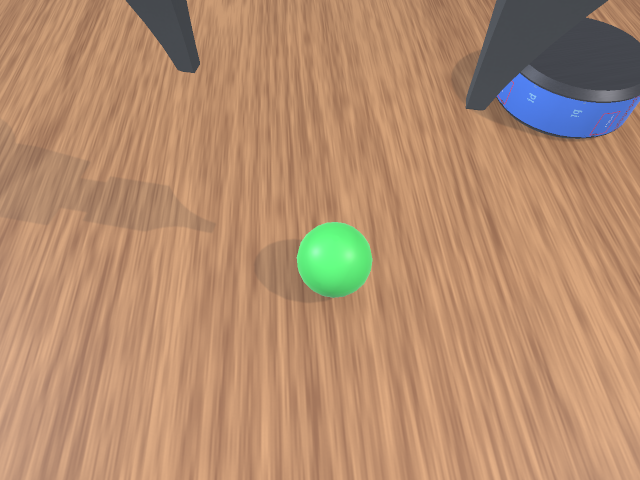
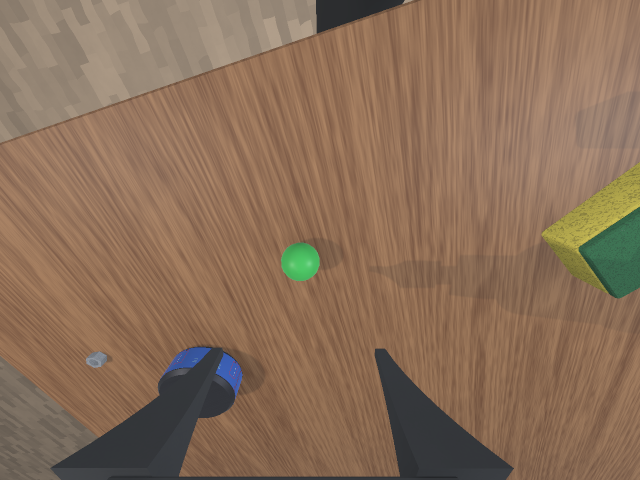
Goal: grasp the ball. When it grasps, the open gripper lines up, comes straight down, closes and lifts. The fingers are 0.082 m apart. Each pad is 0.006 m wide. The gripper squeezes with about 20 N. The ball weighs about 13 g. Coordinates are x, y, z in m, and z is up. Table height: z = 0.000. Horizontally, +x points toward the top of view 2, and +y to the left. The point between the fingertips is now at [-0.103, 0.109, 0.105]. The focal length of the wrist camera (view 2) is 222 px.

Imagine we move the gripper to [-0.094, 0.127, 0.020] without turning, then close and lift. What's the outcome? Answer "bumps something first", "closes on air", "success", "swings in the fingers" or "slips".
success

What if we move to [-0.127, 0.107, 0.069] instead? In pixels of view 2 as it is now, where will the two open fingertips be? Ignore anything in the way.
[251, 331] and [363, 332]

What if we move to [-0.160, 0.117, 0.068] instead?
[243, 360] and [346, 361]

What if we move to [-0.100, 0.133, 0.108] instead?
[173, 350] and [330, 350]

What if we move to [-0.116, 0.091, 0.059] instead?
[275, 310] and [383, 311]

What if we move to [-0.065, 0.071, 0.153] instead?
[269, 400] and [565, 400]

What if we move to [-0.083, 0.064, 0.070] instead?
[308, 280] and [434, 281]

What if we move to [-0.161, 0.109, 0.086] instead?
[247, 385] and [360, 385]

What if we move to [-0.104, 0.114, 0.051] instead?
[245, 290] and [352, 291]
